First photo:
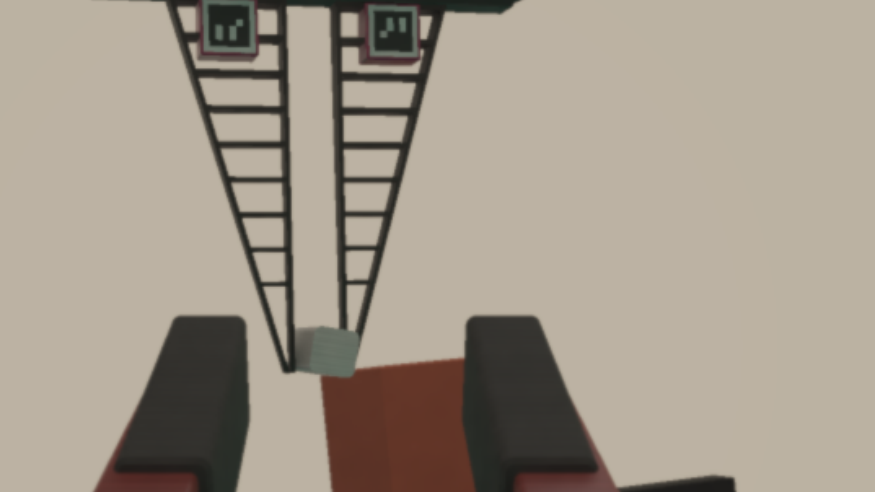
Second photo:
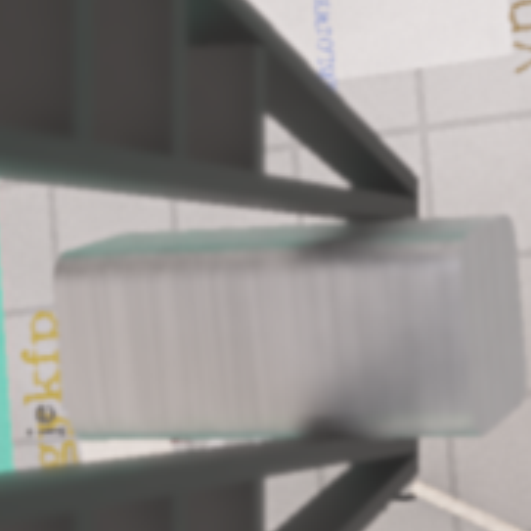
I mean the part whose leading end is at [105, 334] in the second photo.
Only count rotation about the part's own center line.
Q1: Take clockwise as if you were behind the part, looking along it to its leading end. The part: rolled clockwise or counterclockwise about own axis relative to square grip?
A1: Counterclockwise
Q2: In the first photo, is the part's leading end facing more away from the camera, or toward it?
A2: Toward
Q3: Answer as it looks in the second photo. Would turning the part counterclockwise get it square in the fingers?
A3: No
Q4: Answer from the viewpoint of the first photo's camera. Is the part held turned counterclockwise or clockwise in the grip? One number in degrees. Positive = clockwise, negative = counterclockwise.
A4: 11
